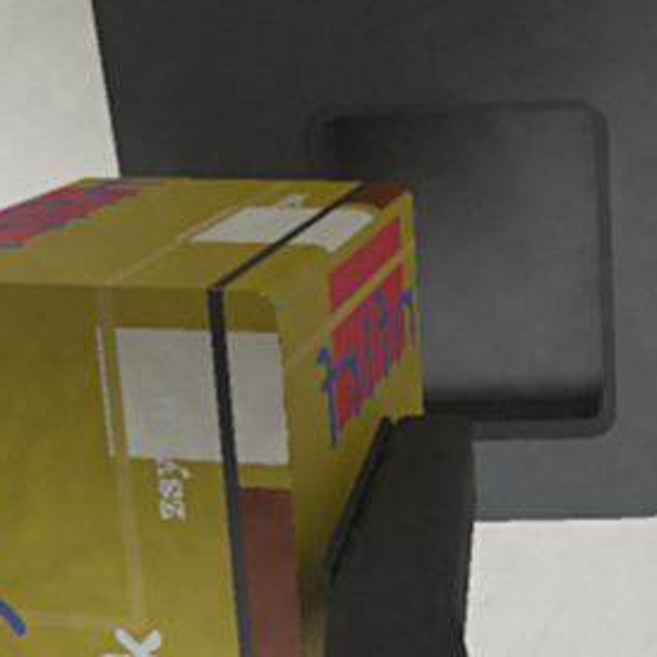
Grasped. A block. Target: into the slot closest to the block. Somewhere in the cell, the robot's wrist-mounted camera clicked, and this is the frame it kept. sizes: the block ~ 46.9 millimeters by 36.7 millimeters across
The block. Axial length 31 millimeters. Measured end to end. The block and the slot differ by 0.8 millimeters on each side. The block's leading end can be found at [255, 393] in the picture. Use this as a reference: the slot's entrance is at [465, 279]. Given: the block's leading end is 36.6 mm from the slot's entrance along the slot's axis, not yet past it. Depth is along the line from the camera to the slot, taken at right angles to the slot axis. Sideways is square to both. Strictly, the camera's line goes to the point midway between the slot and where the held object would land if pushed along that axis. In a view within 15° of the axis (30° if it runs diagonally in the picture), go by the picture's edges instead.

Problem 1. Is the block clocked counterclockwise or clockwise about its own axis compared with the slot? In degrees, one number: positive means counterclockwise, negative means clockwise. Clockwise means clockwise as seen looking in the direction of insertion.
-1
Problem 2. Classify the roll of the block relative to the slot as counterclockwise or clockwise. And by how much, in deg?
Clockwise, 1°
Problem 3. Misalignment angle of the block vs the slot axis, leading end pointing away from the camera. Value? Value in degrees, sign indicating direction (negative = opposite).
1
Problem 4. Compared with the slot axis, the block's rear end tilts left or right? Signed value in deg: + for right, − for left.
-7
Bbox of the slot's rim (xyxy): [314, 113, 603, 432]
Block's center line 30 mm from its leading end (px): [76, 566]
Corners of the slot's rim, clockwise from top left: [314, 119], [593, 113], [603, 426], [348, 432]
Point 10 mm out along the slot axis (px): [454, 311]
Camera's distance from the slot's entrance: 14.7 cm
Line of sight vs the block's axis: 36°
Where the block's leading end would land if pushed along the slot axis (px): [346, 258]
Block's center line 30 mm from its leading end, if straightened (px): [119, 594]
